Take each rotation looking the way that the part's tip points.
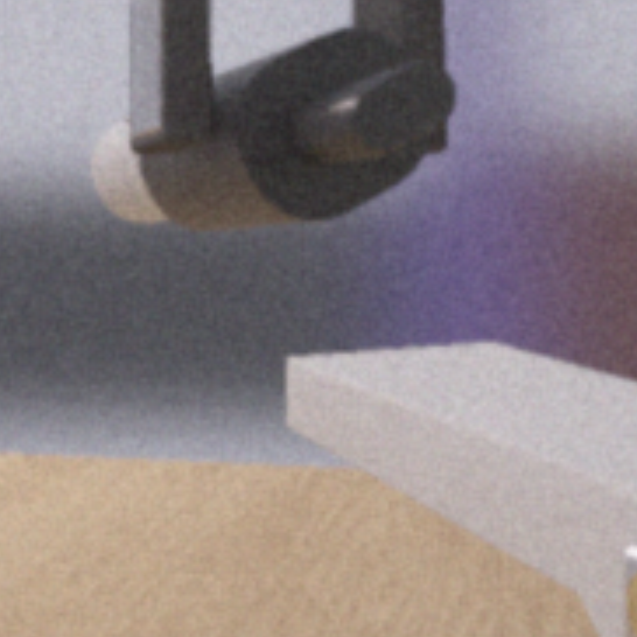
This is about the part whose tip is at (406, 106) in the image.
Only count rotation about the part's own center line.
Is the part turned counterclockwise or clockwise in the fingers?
clockwise

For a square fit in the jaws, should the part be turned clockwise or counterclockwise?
counterclockwise
